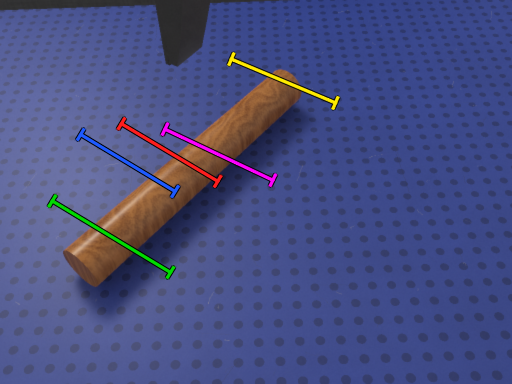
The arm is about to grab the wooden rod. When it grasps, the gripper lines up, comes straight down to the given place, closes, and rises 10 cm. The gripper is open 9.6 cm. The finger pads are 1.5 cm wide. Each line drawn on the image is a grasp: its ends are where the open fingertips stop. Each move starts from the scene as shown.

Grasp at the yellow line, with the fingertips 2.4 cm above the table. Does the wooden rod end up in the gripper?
No.

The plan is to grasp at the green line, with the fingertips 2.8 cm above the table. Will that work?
No.

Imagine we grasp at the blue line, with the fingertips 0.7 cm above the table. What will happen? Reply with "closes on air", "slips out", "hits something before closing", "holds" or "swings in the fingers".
hits something before closing
